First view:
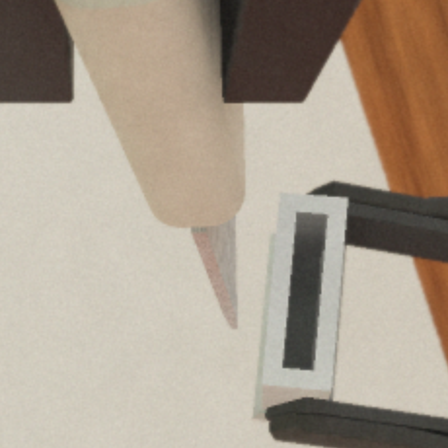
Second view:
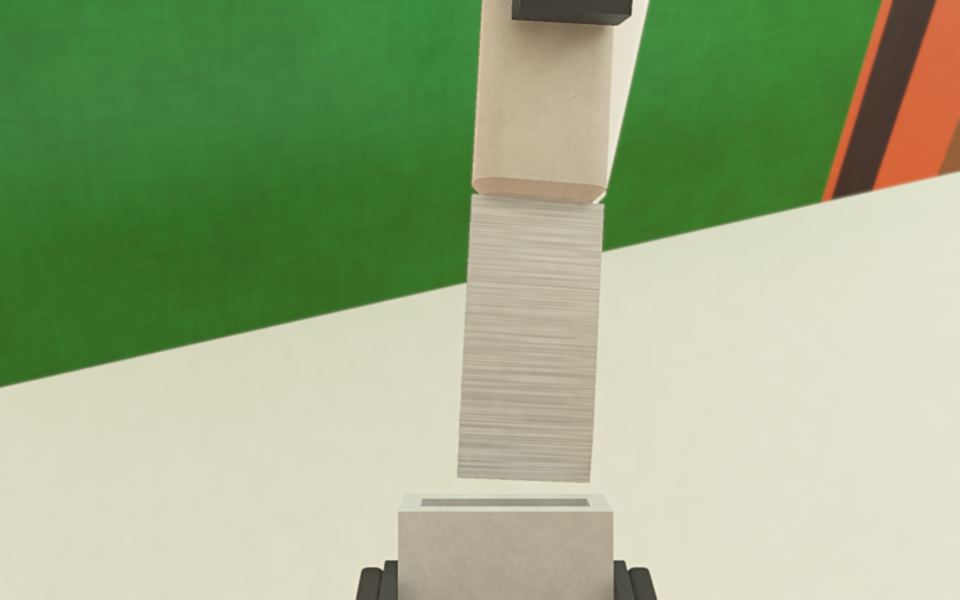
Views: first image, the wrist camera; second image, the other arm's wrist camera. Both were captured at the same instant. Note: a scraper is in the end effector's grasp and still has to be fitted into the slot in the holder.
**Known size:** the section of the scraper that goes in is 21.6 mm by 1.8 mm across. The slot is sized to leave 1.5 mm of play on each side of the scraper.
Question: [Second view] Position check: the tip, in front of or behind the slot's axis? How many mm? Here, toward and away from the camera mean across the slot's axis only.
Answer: behind, 11.4 mm

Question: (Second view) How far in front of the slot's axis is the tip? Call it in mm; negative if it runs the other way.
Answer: -11.4

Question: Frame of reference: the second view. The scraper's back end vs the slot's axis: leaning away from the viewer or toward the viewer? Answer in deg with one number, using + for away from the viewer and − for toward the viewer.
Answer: 4.7

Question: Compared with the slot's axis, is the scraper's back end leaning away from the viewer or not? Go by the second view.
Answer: yes

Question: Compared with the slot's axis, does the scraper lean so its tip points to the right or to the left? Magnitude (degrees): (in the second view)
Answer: left, 3.0°

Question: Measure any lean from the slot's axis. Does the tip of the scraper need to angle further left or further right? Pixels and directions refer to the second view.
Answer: Further right

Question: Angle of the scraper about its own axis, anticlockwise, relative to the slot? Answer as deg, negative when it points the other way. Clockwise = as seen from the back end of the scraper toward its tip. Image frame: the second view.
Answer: 6.8

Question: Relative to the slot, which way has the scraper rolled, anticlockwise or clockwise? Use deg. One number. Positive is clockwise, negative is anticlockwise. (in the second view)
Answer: -6.8
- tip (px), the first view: (233, 261)
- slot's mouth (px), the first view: (305, 290)
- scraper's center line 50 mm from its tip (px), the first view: (192, 132)
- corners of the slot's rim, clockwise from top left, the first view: (296, 211), (328, 214), (314, 370), (282, 367)
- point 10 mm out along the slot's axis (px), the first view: (307, 274)
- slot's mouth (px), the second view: (504, 502)
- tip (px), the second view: (523, 480)
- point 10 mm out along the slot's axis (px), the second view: (504, 434)
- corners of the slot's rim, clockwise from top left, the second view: (421, 498), (586, 498), (590, 506), (419, 506)
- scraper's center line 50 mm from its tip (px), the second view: (539, 171)
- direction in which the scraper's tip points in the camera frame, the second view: [-0.05, 1.00, -0.07]
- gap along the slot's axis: 0.8 mm
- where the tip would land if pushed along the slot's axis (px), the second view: (523, 485)
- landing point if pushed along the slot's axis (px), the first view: (233, 263)
